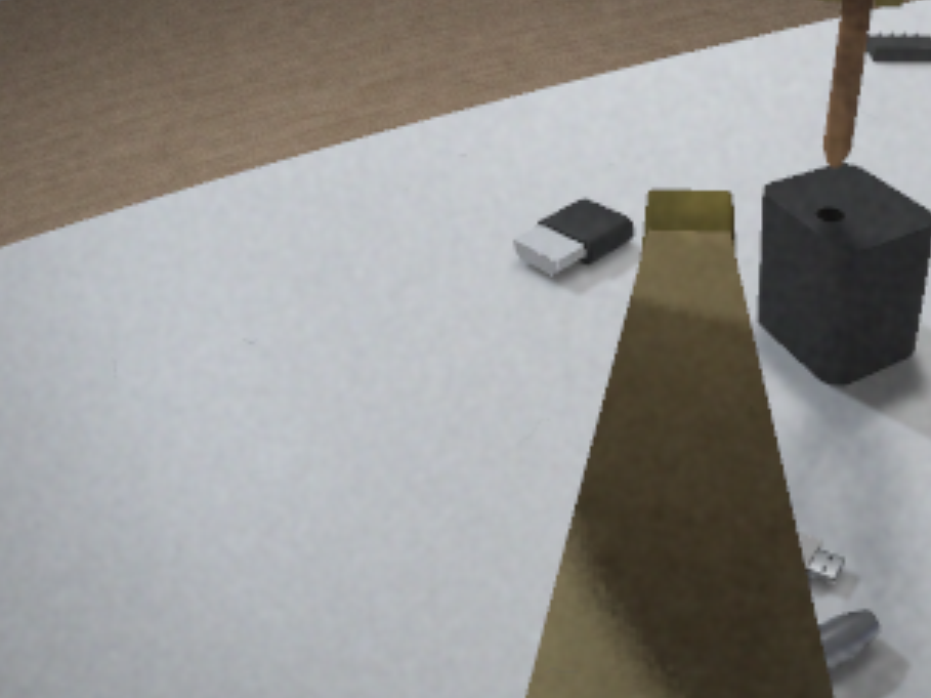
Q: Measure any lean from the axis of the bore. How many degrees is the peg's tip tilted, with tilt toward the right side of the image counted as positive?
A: -4°
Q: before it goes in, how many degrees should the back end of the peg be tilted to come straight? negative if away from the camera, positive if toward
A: +8°
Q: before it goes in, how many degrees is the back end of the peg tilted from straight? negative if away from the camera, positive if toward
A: -8°
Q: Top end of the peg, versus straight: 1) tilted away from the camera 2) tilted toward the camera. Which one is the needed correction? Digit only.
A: 2
